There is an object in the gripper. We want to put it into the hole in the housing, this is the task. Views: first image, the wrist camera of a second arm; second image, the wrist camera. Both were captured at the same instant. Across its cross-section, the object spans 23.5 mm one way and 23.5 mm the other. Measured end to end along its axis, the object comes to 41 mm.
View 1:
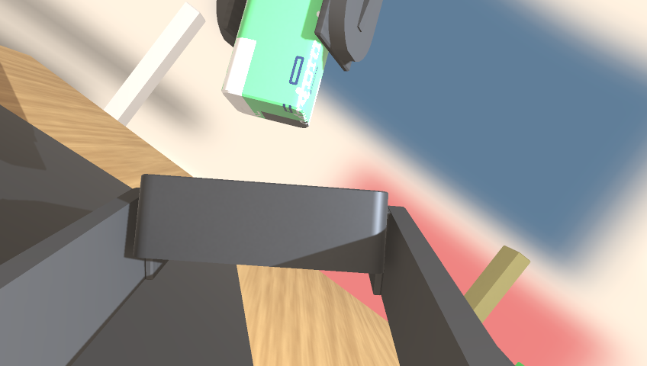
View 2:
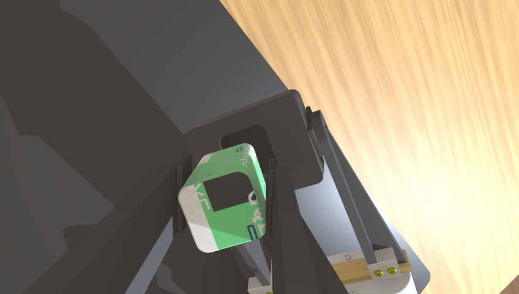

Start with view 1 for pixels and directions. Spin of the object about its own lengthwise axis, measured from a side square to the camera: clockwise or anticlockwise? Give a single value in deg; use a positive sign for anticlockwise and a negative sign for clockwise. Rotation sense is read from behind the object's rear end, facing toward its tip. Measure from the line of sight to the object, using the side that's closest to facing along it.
-13
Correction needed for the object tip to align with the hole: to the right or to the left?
Right
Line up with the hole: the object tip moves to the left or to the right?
Right
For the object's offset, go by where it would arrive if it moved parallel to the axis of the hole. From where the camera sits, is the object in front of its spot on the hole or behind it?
in front
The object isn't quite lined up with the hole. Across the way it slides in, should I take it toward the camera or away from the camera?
away
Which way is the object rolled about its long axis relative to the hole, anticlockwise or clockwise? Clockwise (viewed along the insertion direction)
Clockwise
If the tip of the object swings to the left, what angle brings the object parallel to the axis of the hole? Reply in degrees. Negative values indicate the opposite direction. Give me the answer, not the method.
-10
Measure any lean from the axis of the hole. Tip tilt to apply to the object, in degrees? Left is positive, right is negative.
-10°
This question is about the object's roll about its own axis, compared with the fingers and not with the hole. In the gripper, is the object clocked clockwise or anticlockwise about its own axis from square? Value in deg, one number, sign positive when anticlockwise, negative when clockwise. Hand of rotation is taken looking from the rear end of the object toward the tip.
20
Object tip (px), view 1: (267, 111)
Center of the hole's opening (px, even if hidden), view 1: (268, 188)
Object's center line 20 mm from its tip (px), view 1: (285, 46)
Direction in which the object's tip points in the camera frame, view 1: [-0.25, 0.96, -0.08]
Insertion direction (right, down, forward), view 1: [-0.07, 0.99, -0.07]
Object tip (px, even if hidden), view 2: (233, 174)
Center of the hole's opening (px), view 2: (248, 153)
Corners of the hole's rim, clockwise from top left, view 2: (216, 138), (261, 122), (280, 169), (235, 182)
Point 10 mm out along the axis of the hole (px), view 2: (243, 160)
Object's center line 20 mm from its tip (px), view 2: (228, 190)
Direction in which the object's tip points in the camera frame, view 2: [0.02, -0.23, 0.97]
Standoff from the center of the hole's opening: 22 mm
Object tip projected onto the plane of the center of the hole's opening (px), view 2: (245, 157)
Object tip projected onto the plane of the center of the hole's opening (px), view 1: (261, 187)
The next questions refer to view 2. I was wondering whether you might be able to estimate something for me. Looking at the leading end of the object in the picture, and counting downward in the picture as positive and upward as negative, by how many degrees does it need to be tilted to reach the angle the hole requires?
-4°
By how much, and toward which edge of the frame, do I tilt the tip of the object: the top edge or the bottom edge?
4° toward the top edge
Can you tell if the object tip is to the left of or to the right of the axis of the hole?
Left
